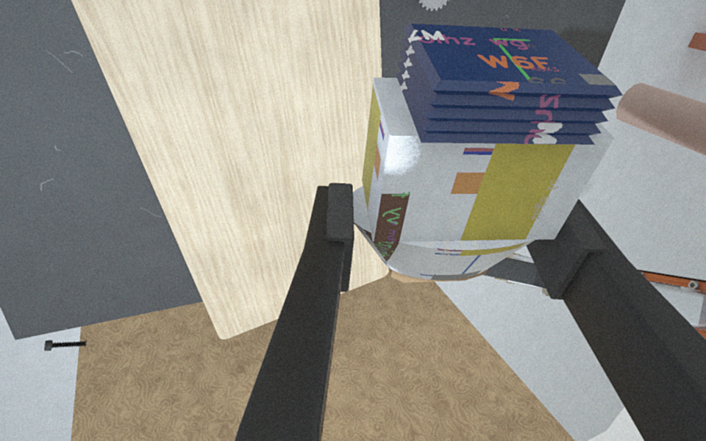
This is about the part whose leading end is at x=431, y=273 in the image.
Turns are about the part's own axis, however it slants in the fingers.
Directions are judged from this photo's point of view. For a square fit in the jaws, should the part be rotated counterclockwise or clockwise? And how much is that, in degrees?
Clockwise, 5°
